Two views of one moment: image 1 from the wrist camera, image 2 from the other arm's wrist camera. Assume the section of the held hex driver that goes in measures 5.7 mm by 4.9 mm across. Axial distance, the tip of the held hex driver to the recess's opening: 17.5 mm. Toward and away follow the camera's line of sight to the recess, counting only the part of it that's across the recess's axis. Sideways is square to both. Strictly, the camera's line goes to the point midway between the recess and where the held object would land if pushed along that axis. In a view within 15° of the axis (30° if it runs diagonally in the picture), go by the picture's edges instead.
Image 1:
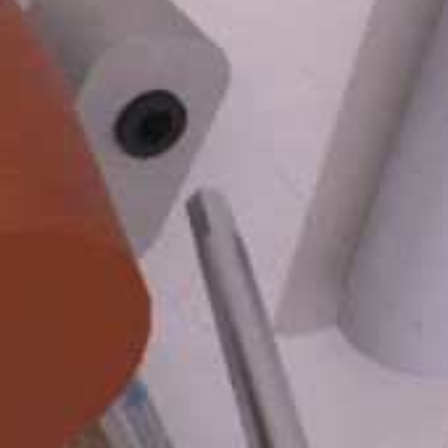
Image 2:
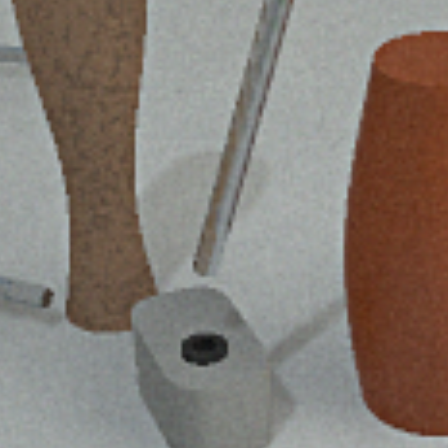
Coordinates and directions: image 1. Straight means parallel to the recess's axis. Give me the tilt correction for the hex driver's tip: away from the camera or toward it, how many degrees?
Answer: Toward the camera, 15°
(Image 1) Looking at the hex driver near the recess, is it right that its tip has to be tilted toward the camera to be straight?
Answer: Yes
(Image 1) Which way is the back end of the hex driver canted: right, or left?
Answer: It's canted left.
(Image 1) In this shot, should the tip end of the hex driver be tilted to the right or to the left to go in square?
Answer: It should be tilted to the left.
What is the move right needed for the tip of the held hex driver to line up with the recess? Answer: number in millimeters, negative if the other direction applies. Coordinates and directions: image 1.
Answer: 1.1
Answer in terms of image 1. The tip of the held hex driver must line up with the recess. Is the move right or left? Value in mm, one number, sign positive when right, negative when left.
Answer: 1.1
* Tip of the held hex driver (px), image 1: (206, 203)
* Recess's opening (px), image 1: (154, 128)
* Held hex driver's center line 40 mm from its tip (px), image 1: (270, 419)
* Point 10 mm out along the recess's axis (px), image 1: (188, 168)
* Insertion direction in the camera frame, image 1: [-0.31, -0.60, 0.74]
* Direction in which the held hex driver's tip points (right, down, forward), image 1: [0.03, -0.58, 0.82]
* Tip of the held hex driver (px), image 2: (204, 272)
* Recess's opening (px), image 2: (204, 345)
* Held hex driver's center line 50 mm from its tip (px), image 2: (267, 41)
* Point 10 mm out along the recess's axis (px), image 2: (201, 305)
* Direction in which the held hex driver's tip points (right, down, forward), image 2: [-0.26, 0.90, 0.35]
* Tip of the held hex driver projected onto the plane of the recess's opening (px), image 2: (209, 343)
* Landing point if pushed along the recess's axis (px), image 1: (144, 129)
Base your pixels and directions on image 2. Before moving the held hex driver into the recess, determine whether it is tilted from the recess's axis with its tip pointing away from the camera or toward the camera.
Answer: Toward
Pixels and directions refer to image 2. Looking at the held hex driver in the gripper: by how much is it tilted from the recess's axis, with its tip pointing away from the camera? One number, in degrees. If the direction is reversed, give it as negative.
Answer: -8
